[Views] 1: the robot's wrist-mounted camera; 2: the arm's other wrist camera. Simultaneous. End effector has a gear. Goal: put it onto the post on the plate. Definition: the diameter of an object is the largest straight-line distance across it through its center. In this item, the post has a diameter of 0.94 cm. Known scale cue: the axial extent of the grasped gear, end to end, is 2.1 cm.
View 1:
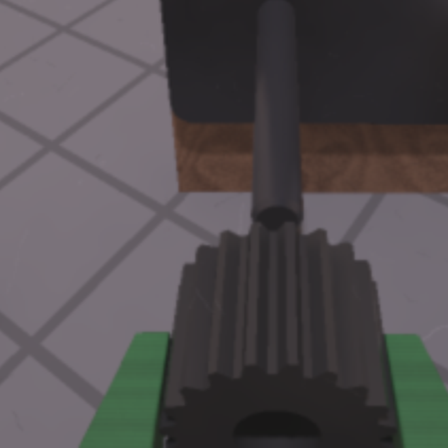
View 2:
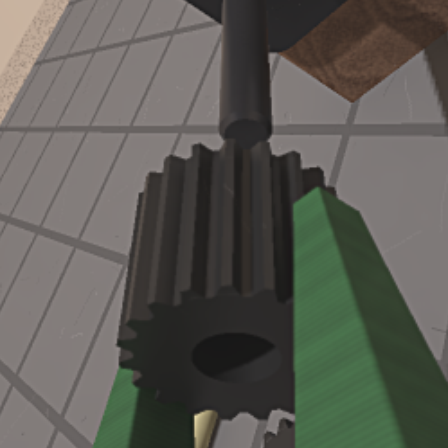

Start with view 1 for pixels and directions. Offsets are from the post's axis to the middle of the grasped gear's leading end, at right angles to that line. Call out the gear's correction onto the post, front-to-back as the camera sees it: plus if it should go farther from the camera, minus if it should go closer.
+2 mm
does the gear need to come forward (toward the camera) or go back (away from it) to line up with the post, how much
back, 2 mm
